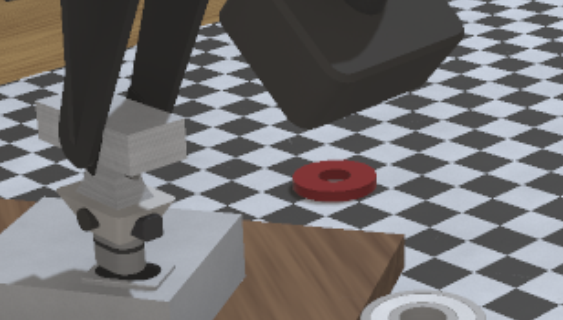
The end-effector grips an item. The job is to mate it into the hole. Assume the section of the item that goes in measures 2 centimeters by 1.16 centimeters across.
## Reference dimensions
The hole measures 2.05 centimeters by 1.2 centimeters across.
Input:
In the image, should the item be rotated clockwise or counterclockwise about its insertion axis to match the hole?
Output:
counterclockwise
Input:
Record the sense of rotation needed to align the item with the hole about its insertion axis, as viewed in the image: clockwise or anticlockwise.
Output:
anticlockwise
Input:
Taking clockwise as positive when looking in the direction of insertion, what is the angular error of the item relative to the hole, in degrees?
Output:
31°
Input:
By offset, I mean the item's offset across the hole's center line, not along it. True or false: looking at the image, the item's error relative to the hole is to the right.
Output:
False
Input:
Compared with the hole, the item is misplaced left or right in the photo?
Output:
Left
